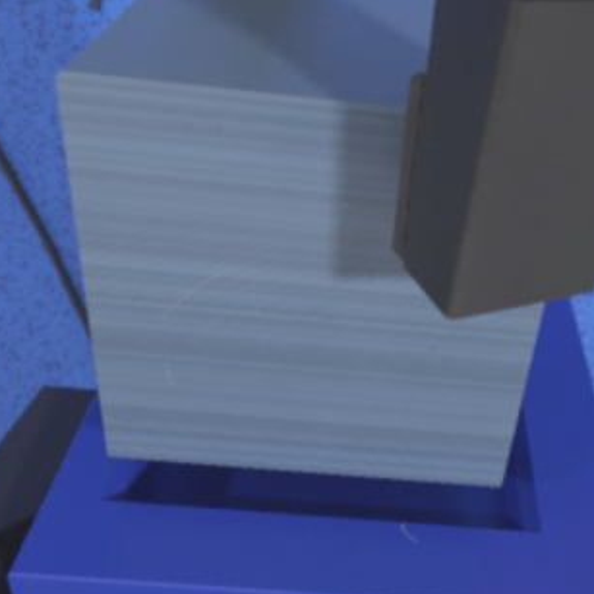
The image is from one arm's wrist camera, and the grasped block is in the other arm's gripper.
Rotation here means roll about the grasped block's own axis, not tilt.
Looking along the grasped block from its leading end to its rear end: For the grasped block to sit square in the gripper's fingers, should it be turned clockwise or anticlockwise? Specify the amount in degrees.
Clockwise, 26.3°
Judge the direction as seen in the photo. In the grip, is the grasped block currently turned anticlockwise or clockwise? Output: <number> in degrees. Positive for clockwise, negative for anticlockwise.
26.3
